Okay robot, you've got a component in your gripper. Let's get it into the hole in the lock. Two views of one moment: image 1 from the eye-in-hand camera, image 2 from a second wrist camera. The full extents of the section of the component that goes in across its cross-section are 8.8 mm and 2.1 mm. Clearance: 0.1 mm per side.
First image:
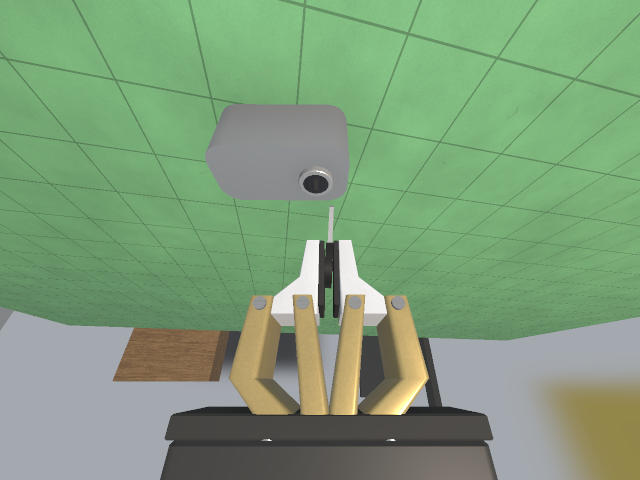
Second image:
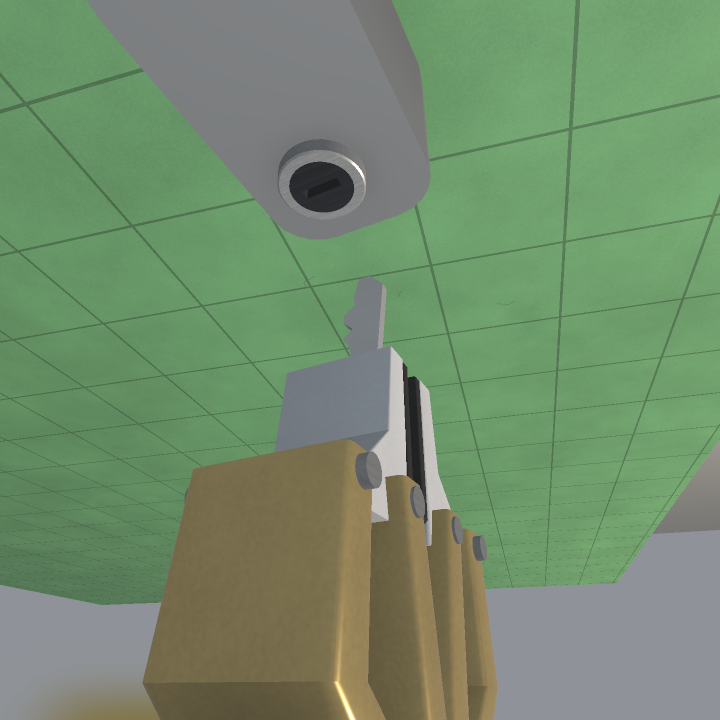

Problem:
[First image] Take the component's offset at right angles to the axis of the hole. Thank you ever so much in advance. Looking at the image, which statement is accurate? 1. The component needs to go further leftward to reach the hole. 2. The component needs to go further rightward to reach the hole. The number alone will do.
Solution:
1
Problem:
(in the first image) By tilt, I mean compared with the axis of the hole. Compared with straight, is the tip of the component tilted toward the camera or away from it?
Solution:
The tip is tilted 4° toward the camera.
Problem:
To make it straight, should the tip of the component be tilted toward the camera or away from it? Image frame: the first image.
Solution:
The tip should be tilted 4° away from the camera.
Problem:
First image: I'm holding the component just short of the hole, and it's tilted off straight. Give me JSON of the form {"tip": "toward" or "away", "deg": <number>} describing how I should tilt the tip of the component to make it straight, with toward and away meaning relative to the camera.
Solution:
{"tip": "away", "deg": 4}
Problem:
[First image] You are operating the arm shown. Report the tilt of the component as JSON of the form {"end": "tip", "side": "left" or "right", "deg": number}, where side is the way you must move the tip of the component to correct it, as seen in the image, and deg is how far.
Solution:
{"end": "tip", "side": "left", "deg": 3}
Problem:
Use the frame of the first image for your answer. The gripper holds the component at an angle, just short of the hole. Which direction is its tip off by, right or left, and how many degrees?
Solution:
Right, 3 degrees
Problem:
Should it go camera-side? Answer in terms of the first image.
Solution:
No.
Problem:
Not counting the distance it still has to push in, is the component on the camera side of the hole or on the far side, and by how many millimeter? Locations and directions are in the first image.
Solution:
On the camera side, 7 mm.
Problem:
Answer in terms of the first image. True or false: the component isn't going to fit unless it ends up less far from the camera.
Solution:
False
